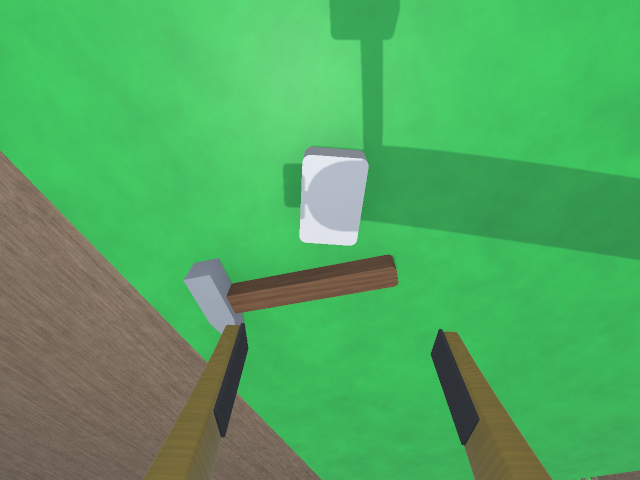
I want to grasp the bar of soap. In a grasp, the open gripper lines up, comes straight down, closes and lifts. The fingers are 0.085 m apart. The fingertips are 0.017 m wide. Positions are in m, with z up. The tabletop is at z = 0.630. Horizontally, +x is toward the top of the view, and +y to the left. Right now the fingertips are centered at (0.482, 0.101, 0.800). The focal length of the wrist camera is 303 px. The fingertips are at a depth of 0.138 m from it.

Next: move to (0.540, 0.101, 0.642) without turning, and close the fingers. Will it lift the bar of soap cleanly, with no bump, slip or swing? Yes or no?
No

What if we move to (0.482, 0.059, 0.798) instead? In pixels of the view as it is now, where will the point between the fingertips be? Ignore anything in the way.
(432, 337)

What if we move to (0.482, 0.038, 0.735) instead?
(435, 257)

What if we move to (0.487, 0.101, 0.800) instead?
(340, 331)

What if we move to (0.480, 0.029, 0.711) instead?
(438, 240)

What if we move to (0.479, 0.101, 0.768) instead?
(337, 296)

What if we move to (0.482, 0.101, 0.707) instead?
(335, 234)

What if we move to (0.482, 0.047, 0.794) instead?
(455, 331)

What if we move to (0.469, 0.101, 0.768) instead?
(336, 309)
